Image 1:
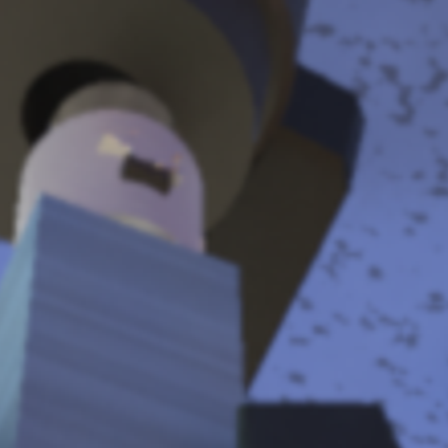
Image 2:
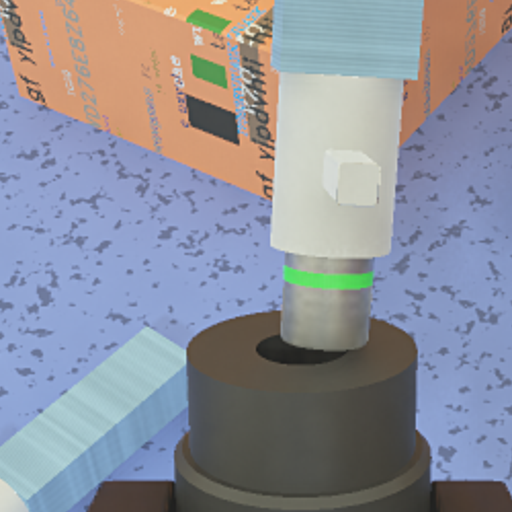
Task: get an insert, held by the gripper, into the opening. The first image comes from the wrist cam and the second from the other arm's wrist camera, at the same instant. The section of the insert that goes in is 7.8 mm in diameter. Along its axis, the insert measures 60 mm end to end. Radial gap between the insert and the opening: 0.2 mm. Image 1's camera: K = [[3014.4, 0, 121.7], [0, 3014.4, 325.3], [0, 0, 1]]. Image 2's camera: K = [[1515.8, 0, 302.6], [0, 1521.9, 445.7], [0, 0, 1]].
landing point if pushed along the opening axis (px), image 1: (115, 135)
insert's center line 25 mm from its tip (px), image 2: (343, 46)
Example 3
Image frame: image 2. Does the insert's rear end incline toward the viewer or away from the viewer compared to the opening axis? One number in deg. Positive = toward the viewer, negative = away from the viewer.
-7.9
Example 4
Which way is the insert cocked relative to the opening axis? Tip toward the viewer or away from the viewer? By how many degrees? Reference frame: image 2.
toward, 7.9 degrees
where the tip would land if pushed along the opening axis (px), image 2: (324, 348)
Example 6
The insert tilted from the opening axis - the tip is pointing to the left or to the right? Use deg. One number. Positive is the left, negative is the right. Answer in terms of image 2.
3.9
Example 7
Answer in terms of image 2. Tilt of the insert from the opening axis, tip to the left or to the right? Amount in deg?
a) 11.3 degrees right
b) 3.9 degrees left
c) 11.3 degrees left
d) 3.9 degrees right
b
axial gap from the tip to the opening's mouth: 1 mm
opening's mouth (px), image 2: (301, 348)
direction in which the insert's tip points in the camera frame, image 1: [0.01, -0.43, 0.90]
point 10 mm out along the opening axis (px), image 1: (60, 198)
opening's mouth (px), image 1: (86, 120)
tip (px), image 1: (113, 141)
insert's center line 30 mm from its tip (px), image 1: (103, 361)
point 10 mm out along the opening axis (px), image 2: (301, 238)
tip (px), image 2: (324, 340)
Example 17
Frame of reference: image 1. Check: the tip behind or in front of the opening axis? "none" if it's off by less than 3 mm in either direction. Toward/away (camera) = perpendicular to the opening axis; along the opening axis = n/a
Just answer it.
none
